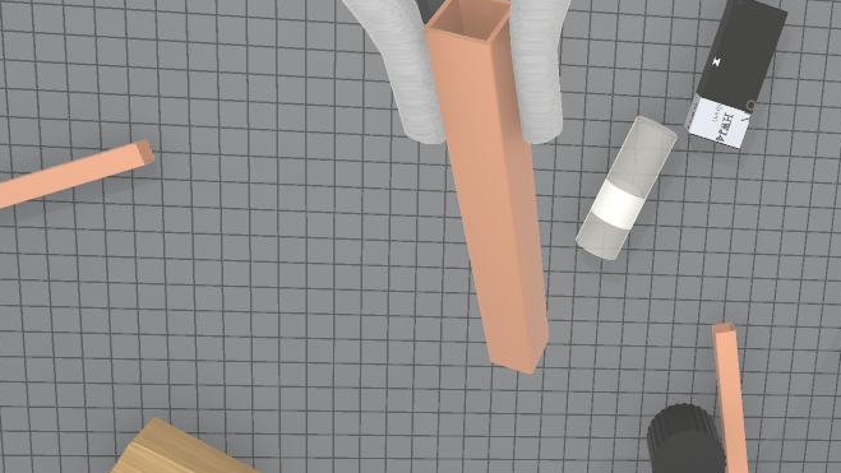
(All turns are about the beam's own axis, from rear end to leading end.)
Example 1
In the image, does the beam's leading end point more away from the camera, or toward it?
Away
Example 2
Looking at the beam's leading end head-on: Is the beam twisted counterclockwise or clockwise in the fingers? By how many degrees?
Counterclockwise, 18.9 degrees
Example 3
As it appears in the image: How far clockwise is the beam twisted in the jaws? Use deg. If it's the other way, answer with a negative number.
18.9
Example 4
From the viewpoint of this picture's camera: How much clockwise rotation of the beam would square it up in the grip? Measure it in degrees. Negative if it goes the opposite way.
-18.9
